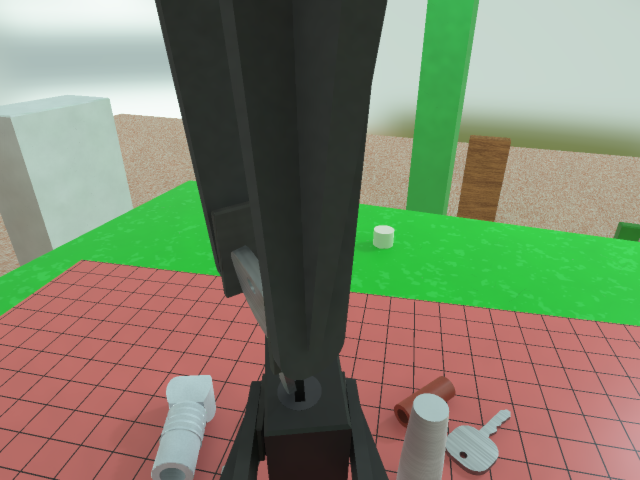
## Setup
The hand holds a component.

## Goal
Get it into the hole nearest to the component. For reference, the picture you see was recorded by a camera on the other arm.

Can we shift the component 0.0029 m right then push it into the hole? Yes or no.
No. Swing the component's tail end 7° right and 9° to the far side, pivoting on its tip. Turn it 25° clockwise, as seen from its tail end. Then make that move, and push it straight in.
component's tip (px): x=289, y=388
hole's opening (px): x=299, y=390
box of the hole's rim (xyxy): [293, 379, 305, 402]
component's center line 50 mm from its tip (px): x=253, y=267
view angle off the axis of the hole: 37°
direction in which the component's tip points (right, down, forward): [0.09, 0.73, 0.68]
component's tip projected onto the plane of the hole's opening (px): x=289, y=391
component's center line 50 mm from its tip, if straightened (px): x=281, y=241
